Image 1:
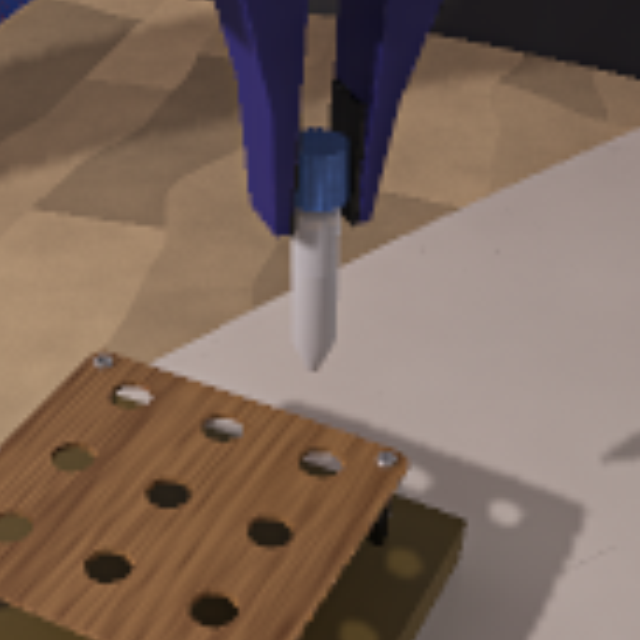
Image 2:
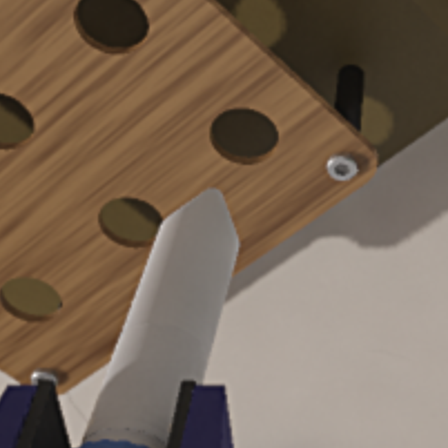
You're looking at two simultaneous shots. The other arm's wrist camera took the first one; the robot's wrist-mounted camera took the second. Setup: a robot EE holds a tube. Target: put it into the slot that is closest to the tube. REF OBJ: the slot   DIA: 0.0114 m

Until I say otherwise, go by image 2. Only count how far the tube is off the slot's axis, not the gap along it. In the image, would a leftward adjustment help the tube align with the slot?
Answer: No

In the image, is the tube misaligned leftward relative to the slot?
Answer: Yes

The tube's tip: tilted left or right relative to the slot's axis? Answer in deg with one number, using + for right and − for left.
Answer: +2.2

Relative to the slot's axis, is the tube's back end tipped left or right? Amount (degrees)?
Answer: left, 2.2°

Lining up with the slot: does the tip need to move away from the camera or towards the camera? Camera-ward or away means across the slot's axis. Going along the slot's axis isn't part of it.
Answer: away

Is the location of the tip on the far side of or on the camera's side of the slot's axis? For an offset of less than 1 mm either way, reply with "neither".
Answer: camera's side

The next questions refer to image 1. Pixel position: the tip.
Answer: (312, 369)

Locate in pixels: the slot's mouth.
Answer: (320, 462)

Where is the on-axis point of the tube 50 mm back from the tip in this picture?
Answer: (316, 190)

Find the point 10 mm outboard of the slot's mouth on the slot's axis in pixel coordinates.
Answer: (323, 431)

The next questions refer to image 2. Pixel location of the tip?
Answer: (213, 195)

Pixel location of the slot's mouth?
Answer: (244, 136)

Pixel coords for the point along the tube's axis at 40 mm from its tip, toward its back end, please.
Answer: (142, 418)

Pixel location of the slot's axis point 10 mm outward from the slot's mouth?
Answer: (235, 173)

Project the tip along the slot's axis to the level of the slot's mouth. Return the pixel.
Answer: (237, 100)

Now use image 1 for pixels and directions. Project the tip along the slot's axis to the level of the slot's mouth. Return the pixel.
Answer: (307, 445)
